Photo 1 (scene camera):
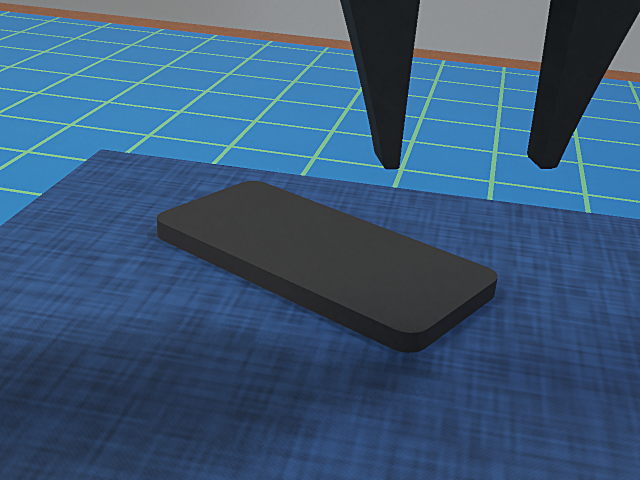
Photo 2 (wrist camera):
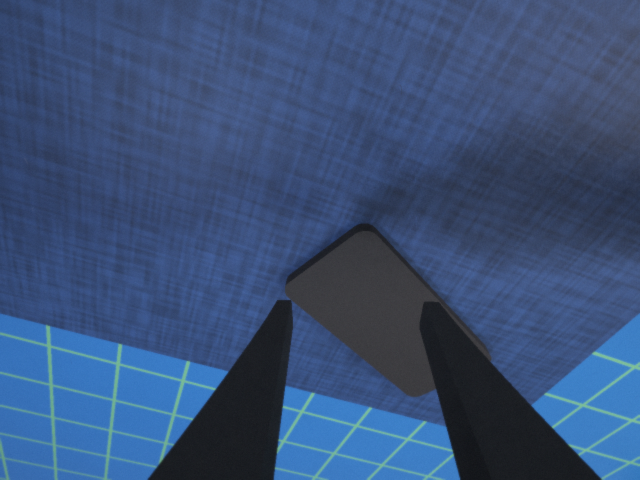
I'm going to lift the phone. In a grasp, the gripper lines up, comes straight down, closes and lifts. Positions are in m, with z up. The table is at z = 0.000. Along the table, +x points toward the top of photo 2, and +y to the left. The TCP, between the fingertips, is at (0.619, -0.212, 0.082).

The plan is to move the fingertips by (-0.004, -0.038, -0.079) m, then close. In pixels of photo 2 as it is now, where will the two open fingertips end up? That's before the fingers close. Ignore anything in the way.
(367, 227) and (454, 227)

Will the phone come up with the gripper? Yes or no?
No

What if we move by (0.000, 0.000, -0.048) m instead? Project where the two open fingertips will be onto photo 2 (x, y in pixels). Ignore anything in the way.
(301, 247) and (400, 248)

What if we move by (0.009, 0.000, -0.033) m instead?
(298, 249) and (408, 249)

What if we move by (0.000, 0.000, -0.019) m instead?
(296, 281) and (411, 283)

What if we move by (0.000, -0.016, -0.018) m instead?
(331, 285) and (448, 286)
